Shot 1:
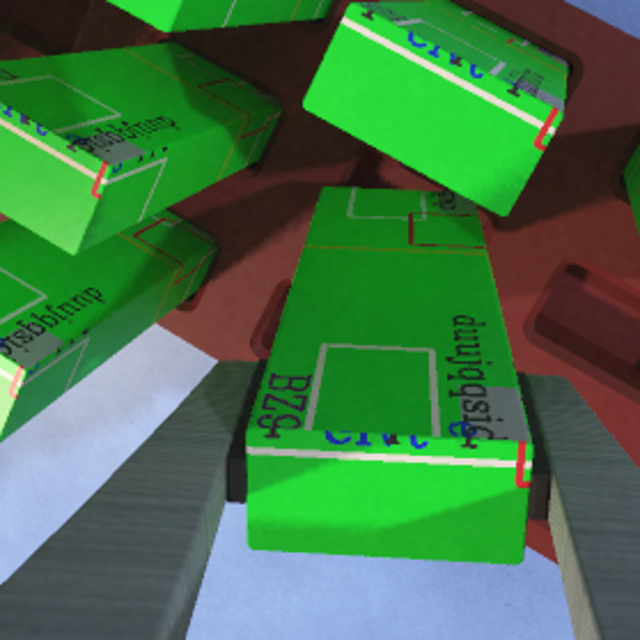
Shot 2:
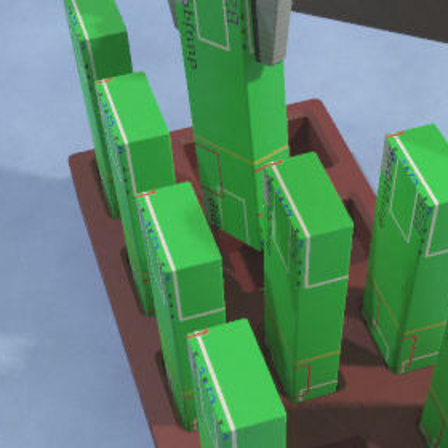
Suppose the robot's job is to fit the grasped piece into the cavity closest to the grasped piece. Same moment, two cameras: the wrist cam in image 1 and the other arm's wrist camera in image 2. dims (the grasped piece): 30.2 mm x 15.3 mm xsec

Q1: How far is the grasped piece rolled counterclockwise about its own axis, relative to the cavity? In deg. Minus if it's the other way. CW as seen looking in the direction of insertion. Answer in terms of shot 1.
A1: 24
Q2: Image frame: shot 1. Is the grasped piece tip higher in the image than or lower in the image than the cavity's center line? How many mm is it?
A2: higher, 1.3 mm
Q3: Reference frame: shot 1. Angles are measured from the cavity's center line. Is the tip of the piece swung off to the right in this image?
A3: No.
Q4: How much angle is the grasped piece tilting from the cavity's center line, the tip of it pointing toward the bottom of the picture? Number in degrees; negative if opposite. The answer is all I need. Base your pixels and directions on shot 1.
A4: -5
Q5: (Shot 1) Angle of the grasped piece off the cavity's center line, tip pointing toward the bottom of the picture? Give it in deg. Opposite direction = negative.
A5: -5
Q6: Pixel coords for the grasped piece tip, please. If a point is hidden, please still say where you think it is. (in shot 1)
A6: (396, 226)
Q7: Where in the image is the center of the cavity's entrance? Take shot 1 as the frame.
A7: (404, 217)
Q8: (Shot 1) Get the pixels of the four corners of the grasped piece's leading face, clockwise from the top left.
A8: (321, 186), (474, 192), (470, 265), (320, 258)
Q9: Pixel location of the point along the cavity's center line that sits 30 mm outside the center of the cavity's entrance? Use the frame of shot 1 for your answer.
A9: (372, 257)
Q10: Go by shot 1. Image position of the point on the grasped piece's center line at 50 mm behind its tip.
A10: (391, 346)
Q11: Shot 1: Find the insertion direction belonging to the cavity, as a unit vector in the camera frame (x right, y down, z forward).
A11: [0.24, -0.18, 0.96]
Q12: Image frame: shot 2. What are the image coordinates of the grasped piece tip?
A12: (248, 226)
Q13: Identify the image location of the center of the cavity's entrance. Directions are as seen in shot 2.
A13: (253, 251)
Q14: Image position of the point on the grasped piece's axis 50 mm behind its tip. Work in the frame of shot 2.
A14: (234, 84)
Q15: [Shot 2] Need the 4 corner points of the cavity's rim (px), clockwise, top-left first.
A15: (217, 226), (262, 215), (291, 277), (244, 289)
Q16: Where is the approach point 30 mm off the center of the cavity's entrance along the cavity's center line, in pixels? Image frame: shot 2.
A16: (251, 185)
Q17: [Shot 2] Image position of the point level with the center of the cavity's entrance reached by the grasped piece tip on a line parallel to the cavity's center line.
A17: (249, 252)
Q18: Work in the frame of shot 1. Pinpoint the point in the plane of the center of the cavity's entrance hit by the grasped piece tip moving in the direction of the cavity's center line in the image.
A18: (407, 211)
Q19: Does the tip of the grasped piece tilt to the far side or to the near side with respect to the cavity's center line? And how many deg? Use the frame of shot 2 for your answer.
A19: near side, 11°
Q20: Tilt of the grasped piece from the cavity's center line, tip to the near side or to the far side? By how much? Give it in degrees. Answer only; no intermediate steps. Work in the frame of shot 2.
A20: near side, 11°
